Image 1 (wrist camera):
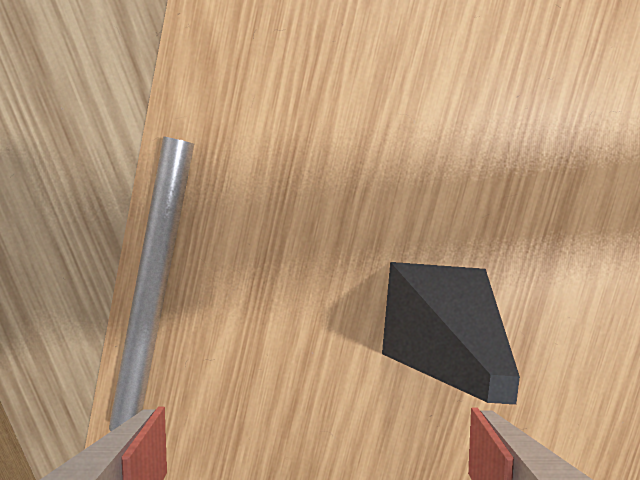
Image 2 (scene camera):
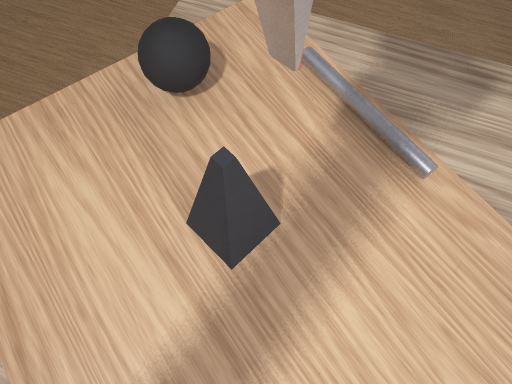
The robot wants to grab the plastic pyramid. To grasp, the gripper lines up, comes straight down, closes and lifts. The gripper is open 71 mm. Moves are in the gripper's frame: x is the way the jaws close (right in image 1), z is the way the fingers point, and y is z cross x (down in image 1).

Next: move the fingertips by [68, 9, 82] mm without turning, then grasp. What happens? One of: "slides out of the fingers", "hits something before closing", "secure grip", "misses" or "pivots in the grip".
secure grip
